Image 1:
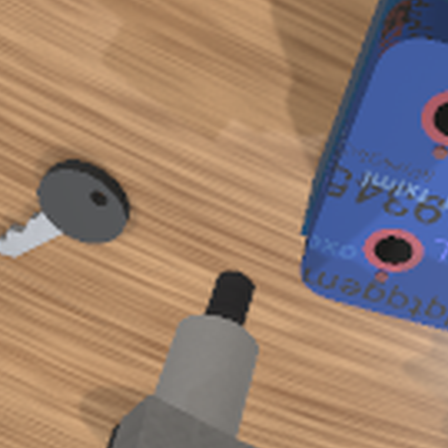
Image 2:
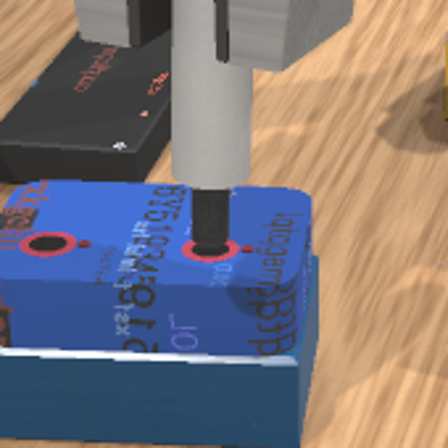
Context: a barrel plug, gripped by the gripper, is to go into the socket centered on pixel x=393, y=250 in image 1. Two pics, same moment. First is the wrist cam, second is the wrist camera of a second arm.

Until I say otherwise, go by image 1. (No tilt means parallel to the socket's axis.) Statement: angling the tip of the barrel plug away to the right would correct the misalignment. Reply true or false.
false

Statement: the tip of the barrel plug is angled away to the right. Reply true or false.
true

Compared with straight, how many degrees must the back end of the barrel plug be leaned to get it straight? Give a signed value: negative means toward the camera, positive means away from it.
-3°

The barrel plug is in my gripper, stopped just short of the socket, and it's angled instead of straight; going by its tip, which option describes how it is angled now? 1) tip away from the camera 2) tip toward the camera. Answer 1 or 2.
2

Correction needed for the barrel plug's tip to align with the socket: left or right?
right

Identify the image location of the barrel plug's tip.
(237, 279)

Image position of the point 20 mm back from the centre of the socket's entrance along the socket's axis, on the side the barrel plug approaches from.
(384, 354)

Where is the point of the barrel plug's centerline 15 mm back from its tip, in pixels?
(209, 366)

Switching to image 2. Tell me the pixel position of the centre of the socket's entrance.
(210, 249)

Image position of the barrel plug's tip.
(209, 241)

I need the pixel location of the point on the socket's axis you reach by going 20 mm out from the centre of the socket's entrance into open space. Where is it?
(206, 130)

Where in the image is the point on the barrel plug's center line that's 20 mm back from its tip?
(211, 113)

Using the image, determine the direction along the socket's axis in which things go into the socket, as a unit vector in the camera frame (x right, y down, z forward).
[0.00, 0.88, 0.48]

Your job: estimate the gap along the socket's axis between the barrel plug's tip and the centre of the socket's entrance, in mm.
11.6

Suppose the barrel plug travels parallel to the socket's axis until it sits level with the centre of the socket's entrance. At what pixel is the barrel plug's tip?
(212, 313)

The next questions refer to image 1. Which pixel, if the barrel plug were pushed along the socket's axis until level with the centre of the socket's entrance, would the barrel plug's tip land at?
(253, 224)

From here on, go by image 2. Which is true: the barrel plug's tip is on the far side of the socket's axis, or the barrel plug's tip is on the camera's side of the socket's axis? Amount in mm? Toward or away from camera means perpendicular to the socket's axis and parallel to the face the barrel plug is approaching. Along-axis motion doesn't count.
21.4 mm to the camera's side

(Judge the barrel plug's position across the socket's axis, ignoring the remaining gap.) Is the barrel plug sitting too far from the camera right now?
No
